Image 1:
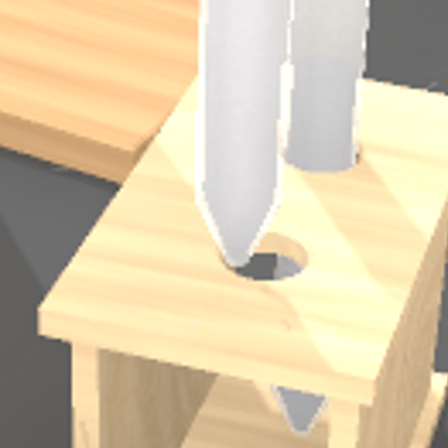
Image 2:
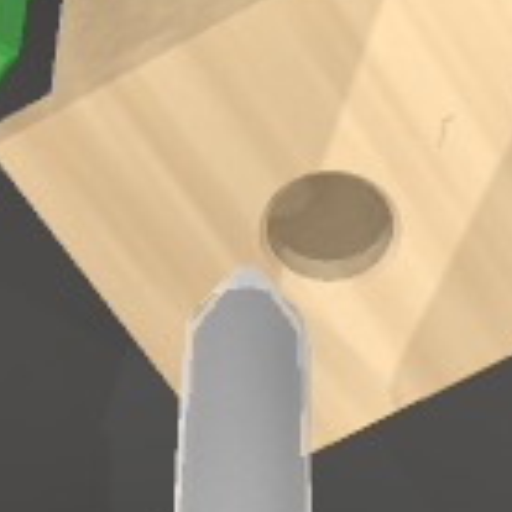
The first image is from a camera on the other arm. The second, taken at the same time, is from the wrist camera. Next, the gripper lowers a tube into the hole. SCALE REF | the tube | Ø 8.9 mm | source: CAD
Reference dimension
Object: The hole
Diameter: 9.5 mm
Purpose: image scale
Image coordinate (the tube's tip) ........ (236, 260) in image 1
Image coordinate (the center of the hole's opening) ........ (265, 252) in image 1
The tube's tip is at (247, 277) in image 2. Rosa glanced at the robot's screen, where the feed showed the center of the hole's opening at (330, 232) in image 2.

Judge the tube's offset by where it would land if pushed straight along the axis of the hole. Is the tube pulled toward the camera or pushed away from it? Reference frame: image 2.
pushed
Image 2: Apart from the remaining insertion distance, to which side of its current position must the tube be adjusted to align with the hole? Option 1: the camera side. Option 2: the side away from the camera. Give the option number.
1
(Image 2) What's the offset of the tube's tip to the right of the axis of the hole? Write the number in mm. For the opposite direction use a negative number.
-6.2
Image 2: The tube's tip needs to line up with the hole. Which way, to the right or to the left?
Right
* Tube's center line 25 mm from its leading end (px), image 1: (244, 57)
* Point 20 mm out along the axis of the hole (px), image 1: (273, 95)
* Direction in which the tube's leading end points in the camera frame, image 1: [-0.10, 0.81, 0.58]
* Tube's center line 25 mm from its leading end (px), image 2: (242, 489)
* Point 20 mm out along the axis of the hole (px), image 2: (339, 389)
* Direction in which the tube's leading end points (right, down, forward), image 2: [0.00, -0.53, 0.85]
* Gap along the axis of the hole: 2.8 mm
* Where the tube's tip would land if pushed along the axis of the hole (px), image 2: (247, 256)
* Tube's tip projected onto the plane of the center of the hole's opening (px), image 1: (235, 281)
